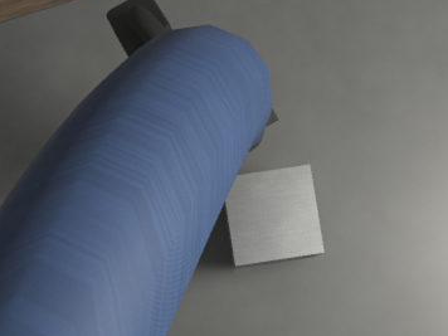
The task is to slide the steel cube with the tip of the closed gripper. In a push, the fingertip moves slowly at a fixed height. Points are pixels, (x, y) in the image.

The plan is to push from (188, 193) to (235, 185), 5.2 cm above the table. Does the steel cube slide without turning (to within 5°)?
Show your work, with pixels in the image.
In the image, it goes mostly right.
The center of mass is at (269, 219).
The push's line passes above the center of mass.
Pushing right, above the center of mass, turns it clockwise.
Answer: No.
